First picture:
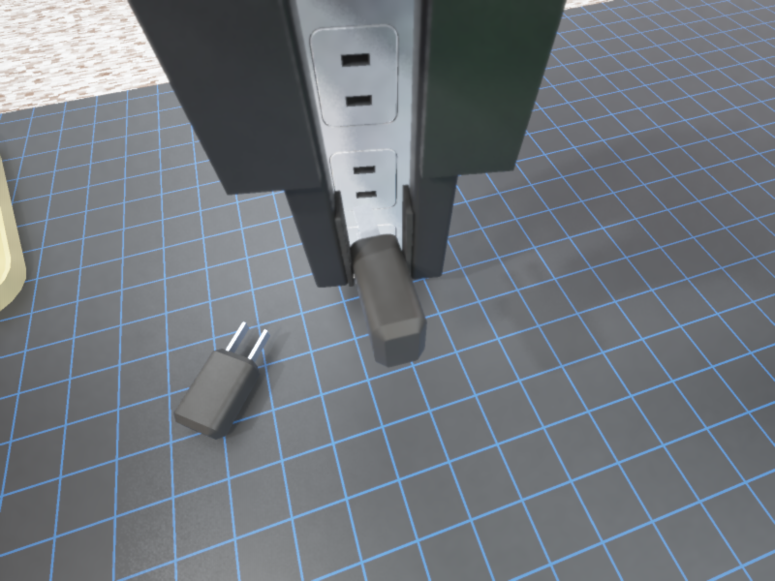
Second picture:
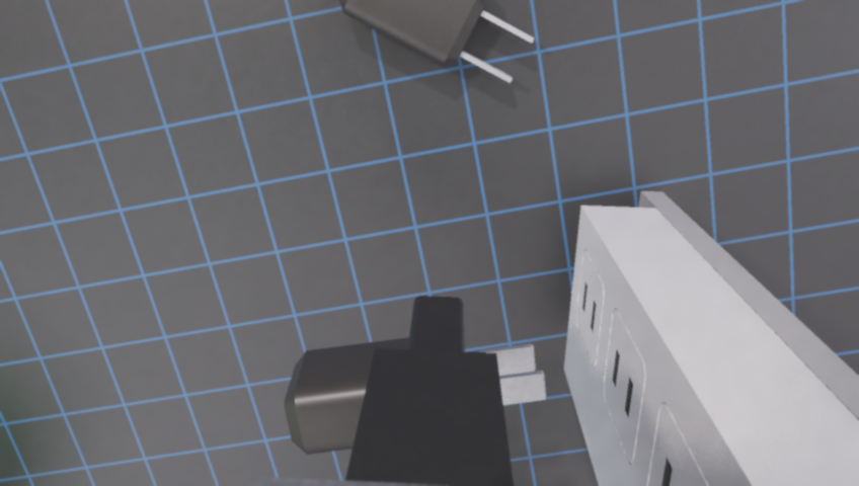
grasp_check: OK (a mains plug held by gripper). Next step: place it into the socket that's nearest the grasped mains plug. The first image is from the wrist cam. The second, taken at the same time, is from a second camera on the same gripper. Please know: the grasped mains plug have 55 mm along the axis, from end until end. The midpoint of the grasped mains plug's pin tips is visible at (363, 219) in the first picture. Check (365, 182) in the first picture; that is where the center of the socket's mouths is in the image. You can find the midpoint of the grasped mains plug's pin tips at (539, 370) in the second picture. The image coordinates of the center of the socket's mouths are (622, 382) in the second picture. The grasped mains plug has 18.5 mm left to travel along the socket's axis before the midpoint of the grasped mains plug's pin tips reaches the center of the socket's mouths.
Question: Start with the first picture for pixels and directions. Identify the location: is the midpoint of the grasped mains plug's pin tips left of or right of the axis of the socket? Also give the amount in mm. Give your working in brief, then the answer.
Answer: Tip at (363, 219), socket at (365, 182)
Gap along the axis ≈ 18.5 mm
Pushed straight in, it lands at (360, 183)
Its miss has a component of 5.1 px left
Scale that way ≈ 2.57 px/mm
Offset = 5.1 / 2.57 = 2.0 mm
Answer: left, 2.0 mm
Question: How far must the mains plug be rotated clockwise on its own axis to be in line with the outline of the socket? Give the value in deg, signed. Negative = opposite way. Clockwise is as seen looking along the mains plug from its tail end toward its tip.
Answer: +1
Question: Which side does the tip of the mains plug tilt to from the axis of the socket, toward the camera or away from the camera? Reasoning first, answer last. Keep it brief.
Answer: If it were straight, the mains plug would be seen about 48° from end-on
It's seen about 45° from end-on
Its tail end leans 48 - 45 = 3° toward the camera, so its tip points away from the camera
Answer: away
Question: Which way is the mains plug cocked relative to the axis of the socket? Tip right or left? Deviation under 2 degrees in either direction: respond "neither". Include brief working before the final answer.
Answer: Tip at (363, 219)
50 mm back along its center line: (397, 336)
If it were straight, that would be at (372, 345)
The difference has a component of 25.7 px right
At about 3.36 px/mm, that's 25.7 / 3.36 = 7.6 mm
Its tail end leans asin(7.6 / 50) = 9° that way, so its tip points left
Answer: left
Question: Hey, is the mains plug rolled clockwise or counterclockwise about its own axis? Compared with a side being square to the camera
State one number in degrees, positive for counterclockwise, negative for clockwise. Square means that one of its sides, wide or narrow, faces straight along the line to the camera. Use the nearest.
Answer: -7
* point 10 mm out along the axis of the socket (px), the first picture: (367, 201)
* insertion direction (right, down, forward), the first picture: [-0.09, -0.85, 0.52]
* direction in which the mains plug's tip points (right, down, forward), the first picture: [-0.24, -0.79, 0.56]
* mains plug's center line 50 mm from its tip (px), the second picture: (316, 398)
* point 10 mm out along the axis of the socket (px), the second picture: (577, 380)
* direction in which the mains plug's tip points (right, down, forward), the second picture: [0.99, -0.13, -0.01]
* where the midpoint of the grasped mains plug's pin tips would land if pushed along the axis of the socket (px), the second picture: (623, 374)
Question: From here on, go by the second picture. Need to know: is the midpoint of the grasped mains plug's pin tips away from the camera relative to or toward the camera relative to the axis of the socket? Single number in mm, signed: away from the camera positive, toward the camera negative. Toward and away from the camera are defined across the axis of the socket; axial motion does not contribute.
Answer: -1.0
